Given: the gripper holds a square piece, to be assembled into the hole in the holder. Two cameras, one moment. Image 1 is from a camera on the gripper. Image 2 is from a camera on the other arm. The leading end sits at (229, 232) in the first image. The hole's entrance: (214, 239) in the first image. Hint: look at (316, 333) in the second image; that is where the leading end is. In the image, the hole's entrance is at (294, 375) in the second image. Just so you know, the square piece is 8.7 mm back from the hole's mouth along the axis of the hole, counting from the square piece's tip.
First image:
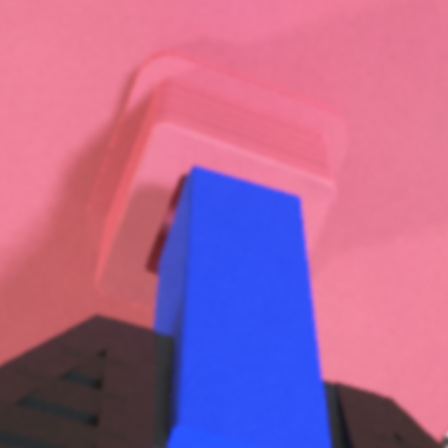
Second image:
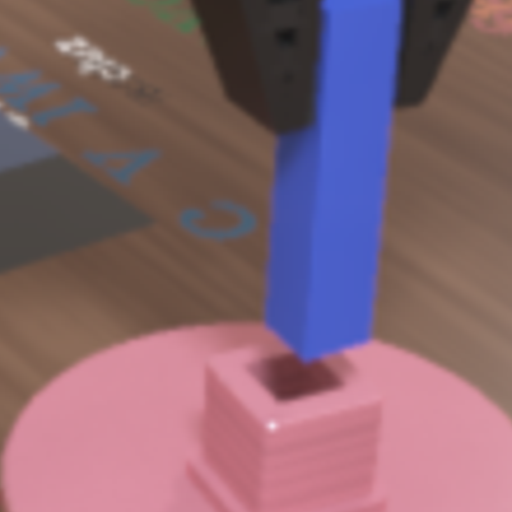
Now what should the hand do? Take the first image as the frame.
Twist the square piece 3° clockwise, as seen from its back end. Shift the square piece 1 mm left and 4 mm away from the camera. Then push it straight in.

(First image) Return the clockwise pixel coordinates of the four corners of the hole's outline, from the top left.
(181, 171), (287, 208), (247, 306), (142, 270)

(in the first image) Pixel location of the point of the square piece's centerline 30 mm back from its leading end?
(230, 397)

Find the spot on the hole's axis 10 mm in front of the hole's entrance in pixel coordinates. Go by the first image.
(214, 283)

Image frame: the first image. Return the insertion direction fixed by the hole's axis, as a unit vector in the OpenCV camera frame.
[0.00, -0.32, 0.95]

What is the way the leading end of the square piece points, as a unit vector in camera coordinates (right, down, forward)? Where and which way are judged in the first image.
[0.00, -0.32, 0.95]

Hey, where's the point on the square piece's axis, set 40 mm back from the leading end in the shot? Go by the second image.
(340, 33)

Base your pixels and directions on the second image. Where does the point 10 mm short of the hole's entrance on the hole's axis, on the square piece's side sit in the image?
(299, 308)

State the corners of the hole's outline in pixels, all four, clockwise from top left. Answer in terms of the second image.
(241, 364), (309, 348), (347, 387), (278, 404)

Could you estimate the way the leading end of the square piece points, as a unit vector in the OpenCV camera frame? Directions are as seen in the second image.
[-0.03, 0.76, 0.65]

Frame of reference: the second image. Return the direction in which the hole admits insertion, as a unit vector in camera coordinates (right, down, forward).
[-0.04, 0.76, 0.65]

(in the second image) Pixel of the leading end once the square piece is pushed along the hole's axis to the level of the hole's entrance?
(311, 392)

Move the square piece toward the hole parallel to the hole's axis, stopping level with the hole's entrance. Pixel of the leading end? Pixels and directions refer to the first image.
(229, 197)

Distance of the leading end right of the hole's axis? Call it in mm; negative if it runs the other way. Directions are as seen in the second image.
2

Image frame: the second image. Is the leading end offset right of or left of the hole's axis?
Right
